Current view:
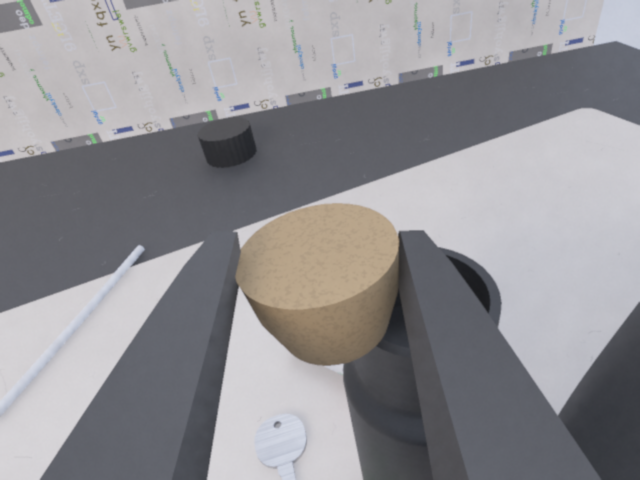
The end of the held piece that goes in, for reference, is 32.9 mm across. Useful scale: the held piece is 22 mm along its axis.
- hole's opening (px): (420, 294)
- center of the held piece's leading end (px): (334, 320)
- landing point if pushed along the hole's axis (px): (335, 328)
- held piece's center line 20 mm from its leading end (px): (317, 256)
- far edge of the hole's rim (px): (412, 251)
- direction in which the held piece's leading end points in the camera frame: [0.19, 0.79, 0.59]
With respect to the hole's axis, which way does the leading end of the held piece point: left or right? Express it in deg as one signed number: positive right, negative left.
3.1
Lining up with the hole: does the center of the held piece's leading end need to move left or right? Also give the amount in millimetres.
right, 21.9 mm
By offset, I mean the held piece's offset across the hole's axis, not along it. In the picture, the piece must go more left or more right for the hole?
More right
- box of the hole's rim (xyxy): [355, 251, 490, 349]
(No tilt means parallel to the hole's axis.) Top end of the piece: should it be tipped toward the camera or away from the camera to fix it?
toward
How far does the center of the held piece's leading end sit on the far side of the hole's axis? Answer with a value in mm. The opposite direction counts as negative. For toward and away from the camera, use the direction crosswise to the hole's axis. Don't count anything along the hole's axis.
-9.1
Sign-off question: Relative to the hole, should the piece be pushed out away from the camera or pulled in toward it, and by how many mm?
Out away from the camera, 9.1 mm
